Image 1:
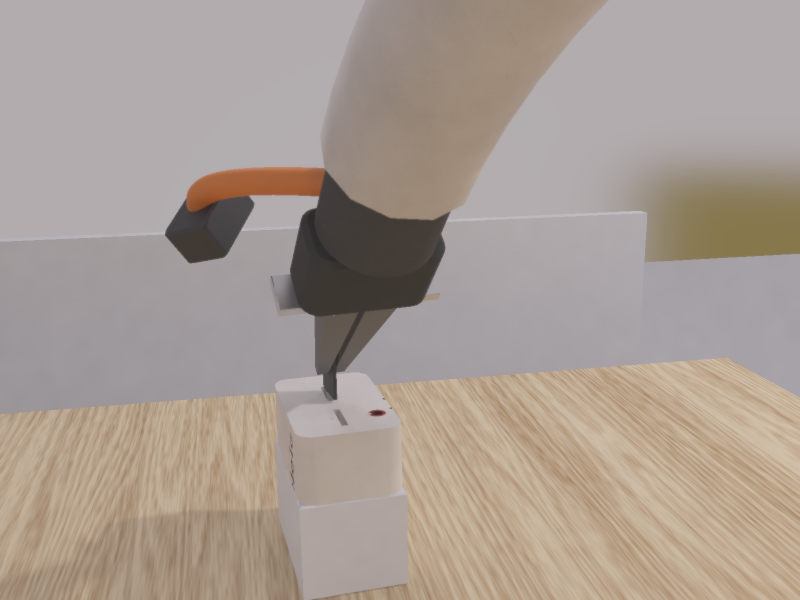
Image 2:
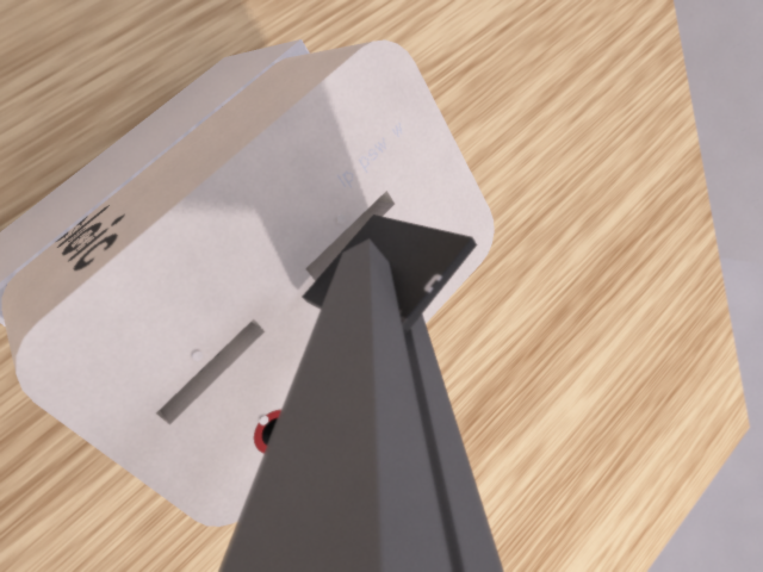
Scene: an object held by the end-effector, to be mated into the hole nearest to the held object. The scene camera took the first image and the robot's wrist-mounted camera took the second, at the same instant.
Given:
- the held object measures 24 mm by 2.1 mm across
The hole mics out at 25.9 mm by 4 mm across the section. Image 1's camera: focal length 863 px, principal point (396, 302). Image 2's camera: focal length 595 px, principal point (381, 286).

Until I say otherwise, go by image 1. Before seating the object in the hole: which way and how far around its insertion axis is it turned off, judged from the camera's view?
counterclockwise 5°

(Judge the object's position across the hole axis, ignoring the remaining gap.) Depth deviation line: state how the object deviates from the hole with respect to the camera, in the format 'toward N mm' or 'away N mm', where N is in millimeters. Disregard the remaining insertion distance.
toward 6 mm

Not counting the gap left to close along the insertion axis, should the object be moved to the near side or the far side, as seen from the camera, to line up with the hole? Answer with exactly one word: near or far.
far

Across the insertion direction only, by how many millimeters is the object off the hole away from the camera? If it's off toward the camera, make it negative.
-6 mm

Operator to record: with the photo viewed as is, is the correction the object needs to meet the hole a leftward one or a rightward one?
Leftward

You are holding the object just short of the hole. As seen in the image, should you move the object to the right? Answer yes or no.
No
